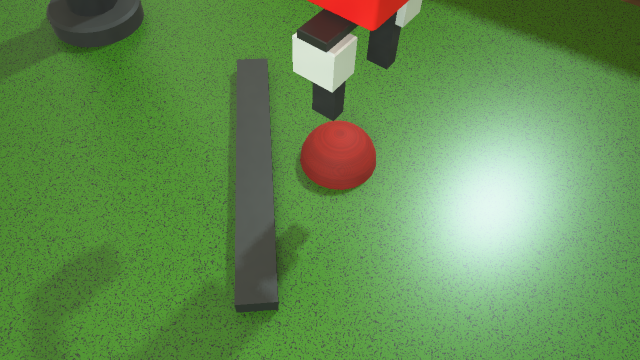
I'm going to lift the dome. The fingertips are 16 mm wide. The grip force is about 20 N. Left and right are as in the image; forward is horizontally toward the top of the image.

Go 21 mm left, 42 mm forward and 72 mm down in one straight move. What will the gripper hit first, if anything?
Nothing
